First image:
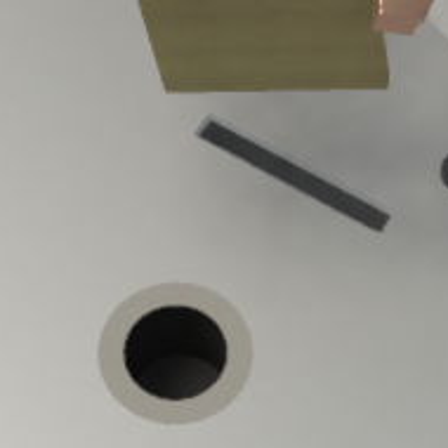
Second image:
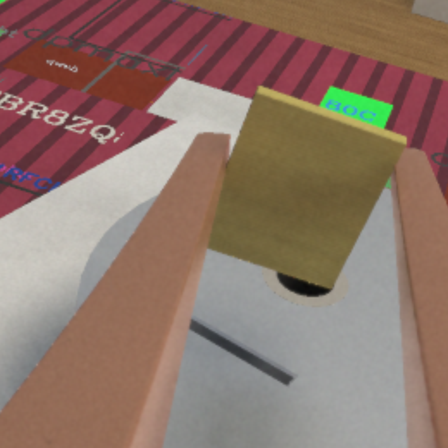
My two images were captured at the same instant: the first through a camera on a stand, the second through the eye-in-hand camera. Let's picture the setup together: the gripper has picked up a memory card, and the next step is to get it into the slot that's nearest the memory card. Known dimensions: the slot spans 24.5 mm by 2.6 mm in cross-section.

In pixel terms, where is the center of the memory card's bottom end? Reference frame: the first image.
(276, 84)
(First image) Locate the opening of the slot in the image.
(294, 173)
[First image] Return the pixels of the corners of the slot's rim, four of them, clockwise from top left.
(210, 117), (391, 213), (380, 230), (199, 133)
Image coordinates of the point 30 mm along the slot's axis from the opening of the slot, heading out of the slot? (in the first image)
(300, 23)
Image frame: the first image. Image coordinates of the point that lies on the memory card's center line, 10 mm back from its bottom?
(263, 22)
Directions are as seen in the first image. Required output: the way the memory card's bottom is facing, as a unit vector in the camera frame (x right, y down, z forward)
[0.11, 0.39, 0.92]
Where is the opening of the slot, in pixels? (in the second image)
(232, 345)
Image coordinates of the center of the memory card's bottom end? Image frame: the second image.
(264, 263)
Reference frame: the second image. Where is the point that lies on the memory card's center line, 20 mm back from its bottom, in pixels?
(305, 174)
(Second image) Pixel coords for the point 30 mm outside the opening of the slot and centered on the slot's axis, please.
(263, 205)
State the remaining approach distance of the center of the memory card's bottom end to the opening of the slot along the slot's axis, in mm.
18.7 mm
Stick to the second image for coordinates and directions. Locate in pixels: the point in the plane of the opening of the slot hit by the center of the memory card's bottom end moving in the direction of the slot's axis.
(244, 347)
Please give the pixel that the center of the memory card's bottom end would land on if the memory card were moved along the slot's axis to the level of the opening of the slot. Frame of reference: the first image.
(275, 172)
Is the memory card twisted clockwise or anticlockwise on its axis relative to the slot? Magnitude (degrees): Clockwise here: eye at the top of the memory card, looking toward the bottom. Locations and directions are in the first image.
26.9° anticlockwise
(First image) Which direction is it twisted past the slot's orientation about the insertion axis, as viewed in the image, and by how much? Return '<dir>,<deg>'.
counterclockwise,26.9
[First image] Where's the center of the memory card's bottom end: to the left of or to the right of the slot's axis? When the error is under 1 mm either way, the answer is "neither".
left
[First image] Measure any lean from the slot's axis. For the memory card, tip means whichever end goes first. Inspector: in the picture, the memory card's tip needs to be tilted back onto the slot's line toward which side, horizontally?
Left
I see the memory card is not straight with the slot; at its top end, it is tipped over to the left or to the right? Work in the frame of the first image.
It is tipped to the left.
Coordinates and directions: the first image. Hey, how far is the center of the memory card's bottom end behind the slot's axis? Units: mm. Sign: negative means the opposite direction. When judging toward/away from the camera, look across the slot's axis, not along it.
0.0
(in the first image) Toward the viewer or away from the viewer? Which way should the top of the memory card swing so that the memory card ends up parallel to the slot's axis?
toward
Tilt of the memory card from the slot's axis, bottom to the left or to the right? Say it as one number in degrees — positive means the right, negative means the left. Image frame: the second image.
-8.7
